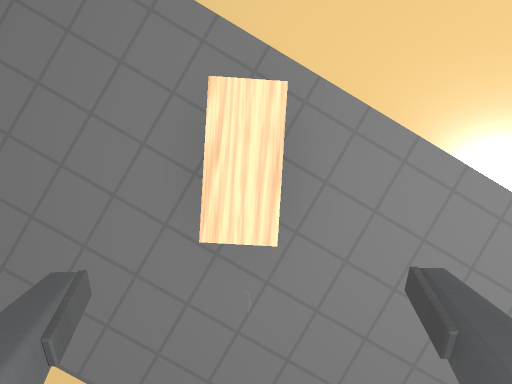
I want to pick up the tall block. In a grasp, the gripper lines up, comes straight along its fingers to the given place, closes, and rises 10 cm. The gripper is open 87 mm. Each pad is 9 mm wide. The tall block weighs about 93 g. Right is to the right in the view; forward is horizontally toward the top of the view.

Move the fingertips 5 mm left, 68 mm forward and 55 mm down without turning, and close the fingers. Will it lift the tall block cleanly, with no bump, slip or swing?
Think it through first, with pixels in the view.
Open fingertips: (123, 76) and (341, 77)
Their height above the table: 73 mm
Way in: clear.
The fingers overlap it by 5 mm from their tips.
Width at the pads: 31 mm
Once gripped, the pads press on it head-on.
Weight: about 93 g
Center of mass: (242, 164)
The pads can hold that.
Answer: Yes.
